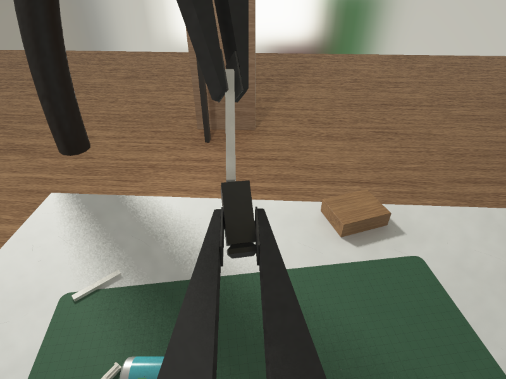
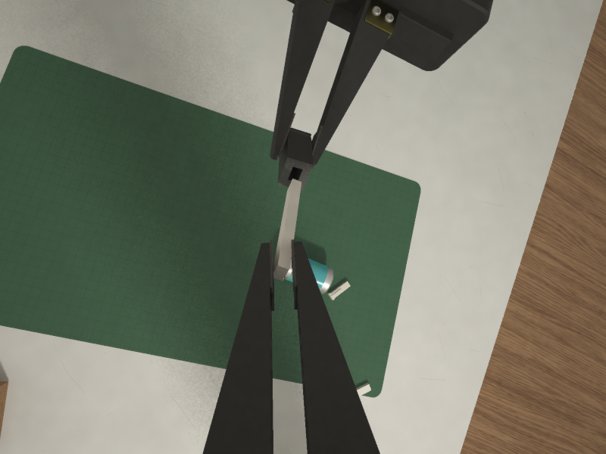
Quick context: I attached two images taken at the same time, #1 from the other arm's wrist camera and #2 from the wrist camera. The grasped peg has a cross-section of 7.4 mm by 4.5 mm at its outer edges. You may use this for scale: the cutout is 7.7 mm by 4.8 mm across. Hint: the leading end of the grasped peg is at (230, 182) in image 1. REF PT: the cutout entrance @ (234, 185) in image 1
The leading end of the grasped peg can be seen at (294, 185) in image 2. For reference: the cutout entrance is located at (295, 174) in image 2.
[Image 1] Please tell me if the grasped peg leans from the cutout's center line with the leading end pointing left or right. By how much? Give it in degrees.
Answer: Left, 5 degrees
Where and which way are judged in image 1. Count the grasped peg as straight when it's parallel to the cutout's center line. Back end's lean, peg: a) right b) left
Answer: a
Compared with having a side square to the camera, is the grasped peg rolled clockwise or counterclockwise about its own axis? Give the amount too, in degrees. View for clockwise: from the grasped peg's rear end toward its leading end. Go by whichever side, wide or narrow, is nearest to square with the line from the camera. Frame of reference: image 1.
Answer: Unclear from this view: probably between 25 degrees clockwise and 5 degrees counterclockwise. I'd look again from closer, or from another side.
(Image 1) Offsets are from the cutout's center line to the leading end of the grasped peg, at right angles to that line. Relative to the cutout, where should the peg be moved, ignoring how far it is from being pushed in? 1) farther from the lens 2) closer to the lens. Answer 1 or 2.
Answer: 2
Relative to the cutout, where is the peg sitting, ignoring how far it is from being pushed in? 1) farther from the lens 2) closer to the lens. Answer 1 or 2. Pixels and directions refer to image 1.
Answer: 1
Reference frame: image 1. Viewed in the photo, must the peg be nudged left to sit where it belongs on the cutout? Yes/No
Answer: No
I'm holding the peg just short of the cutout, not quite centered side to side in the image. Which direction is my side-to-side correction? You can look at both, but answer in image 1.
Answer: Rightward.
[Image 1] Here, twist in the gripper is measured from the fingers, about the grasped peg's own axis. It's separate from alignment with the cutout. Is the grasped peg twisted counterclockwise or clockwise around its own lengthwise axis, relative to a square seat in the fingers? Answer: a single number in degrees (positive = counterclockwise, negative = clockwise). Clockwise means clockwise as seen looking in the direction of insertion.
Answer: -21
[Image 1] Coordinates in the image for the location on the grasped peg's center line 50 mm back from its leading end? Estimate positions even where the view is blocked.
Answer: (229, 86)
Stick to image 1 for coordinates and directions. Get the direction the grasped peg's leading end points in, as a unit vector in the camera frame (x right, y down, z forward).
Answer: [0.03, 0.98, -0.21]
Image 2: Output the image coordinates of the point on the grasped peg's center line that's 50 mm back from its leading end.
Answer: (282, 258)
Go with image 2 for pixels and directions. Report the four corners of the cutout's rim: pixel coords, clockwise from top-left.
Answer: (292, 166), (302, 169), (297, 182), (287, 179)
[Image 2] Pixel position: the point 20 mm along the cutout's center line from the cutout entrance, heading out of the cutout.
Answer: (295, 200)
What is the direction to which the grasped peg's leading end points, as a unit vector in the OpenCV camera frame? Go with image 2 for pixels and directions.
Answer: [0.07, -0.63, 0.78]
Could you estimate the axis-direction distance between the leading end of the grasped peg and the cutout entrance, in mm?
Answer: 2.6 mm
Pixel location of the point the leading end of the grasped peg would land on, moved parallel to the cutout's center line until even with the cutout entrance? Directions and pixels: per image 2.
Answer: (294, 182)
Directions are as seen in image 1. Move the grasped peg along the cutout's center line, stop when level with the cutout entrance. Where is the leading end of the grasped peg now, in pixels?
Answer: (231, 187)
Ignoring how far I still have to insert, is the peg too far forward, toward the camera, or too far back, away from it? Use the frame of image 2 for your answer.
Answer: It's too far back.
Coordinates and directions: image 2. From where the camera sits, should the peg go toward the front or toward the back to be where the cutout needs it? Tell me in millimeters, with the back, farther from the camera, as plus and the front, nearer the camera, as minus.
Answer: -4.6 mm
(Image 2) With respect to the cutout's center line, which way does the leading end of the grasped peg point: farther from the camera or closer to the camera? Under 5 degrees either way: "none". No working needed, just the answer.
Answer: none
